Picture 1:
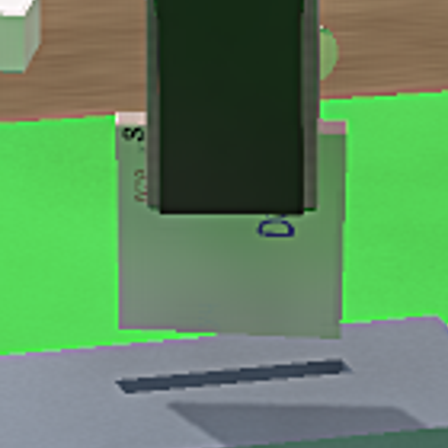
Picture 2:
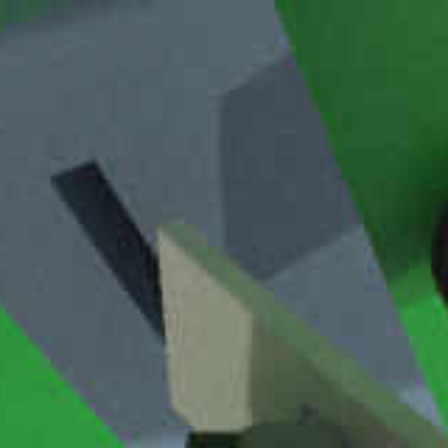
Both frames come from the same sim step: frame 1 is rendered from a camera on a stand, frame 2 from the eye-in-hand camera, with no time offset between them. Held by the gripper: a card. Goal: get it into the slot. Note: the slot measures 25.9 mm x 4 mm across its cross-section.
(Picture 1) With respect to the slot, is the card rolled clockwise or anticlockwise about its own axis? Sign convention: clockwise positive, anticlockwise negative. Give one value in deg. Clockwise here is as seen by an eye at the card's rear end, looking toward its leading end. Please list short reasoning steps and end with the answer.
Across its leading end, its midline runs from (119, 323) to (341, 333)
Matched to the slot, that would run from (123, 350) to (335, 306)
So it's rolled about 19° clockwise
Answer: 19

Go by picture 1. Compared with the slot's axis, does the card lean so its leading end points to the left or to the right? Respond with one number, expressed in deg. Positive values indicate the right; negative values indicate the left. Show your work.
Leading end at (229, 328)
10 mm back along its center line: (230, 265)
If it were straight, that would be at (229, 241)
The difference has a component of 0.6 px to the right
At about 9.34 px/mm, that's 0.6 / 9.34 = 0.1 mm
Its rear end leans asin(0.1 / 10) = 1° that way, so its leading end points to the left
Answer: -1

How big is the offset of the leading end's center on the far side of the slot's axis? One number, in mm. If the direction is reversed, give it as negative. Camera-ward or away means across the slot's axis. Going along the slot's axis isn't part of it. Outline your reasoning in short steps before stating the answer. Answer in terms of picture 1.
Picture 1: leading end at (229, 328), slot at (234, 376)
Picture 2: leading end at (173, 318), slot at (133, 262)
Let g be the gap along the axis, d the offset away from picture 1's camera, and s the offset to the right in picture 1
s ≈ -0.5 mm
In picture 1 it looks 5.2 mm out along the axis: 0.93 g + 0.37 d = 5.2
In picture 2 it looks 2.2 mm across the axis (right is positive): -1.0 d + 0.05 s = 2.2
Solving: g = 6.5 mm, d = -2.2 mm
Answer: -2.2

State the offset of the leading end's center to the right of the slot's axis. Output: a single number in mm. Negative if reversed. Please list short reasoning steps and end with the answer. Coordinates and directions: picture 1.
Leading end at (229, 328), slot at (234, 376)
Gap along the axis ≈ 6.5 mm
Pushed straight in, it lands at (229, 383)
Its miss has a component of 4.3 px to the left
Scale that way ≈ 9.2 px/mm
Offset = 4.3 / 9.2 = 0.5 mm
Answer: -0.5

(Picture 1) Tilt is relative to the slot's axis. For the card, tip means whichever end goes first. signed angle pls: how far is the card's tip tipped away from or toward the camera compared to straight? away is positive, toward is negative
+27°

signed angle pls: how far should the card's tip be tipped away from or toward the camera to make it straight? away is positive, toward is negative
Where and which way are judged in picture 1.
-27°

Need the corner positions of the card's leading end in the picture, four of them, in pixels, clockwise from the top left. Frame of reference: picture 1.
(119, 316), (341, 326), (340, 340), (118, 330)

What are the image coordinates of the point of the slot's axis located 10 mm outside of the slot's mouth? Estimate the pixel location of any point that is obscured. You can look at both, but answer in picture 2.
(153, 354)

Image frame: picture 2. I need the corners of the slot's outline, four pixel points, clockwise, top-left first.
(47, 177), (94, 159), (204, 330), (165, 345)

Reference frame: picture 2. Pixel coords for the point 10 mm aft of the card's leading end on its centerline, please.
(254, 394)

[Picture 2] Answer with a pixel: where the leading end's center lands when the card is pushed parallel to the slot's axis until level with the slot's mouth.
(159, 261)
